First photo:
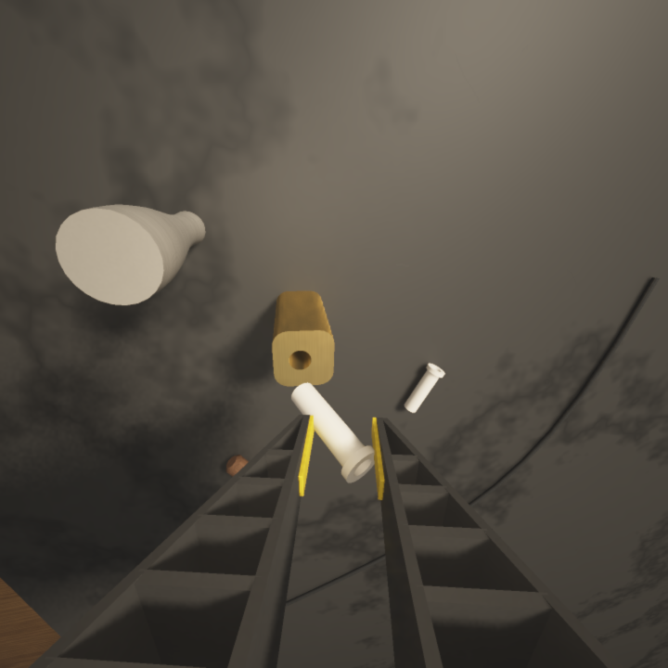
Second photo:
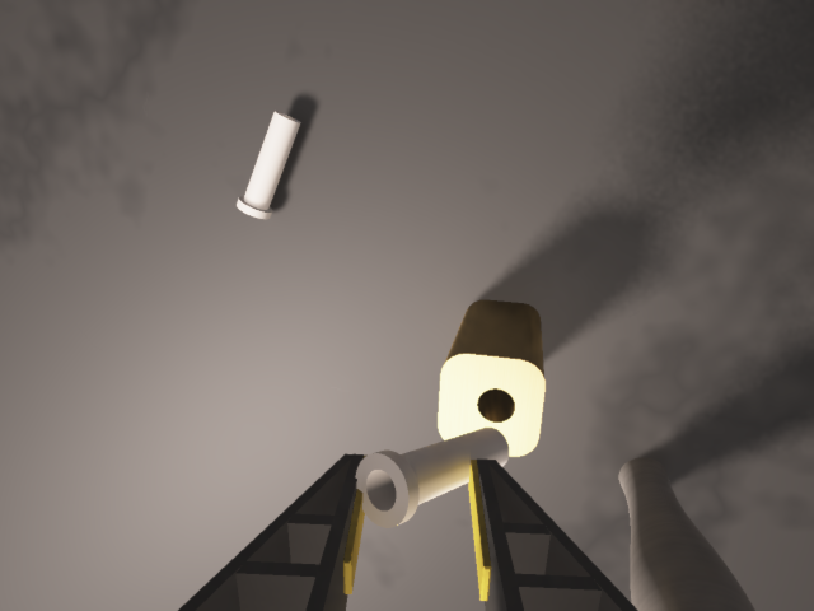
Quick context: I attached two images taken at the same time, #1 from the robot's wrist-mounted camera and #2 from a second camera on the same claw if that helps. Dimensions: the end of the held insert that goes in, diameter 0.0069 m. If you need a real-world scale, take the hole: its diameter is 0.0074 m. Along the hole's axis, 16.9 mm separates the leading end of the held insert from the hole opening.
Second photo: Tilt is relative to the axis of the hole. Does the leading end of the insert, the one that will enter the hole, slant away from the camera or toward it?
away
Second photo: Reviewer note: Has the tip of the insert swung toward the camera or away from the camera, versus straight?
The tip has swung 11.4° away from the camera.
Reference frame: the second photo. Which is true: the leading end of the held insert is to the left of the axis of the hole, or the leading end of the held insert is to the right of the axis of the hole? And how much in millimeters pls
right, 0.1 mm
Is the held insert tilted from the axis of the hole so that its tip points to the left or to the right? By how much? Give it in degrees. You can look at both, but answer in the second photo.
right, 29.1°
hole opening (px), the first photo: (300, 360)
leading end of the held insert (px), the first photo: (301, 392)
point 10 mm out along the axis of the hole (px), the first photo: (301, 377)
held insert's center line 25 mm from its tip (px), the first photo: (358, 462)
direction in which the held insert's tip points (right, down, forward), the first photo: [-0.59, -0.52, 0.62]
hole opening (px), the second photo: (496, 405)
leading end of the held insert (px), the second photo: (491, 447)
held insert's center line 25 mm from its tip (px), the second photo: (388, 487)
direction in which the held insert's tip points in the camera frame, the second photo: [0.65, -0.01, 0.76]
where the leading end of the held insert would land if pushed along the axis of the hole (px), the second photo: (497, 403)
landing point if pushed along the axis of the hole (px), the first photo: (299, 361)
